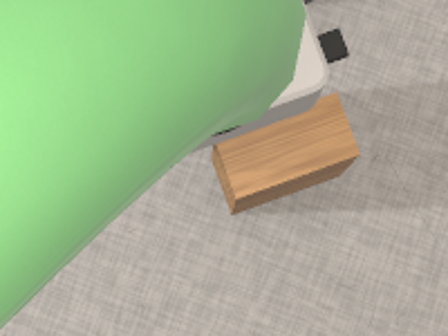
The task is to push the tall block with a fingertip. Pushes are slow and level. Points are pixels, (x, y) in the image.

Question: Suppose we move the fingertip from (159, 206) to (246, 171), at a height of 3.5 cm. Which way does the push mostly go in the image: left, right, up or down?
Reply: right

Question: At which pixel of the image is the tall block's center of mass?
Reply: (280, 157)

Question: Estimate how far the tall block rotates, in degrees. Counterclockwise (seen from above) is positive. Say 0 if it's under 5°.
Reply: 0
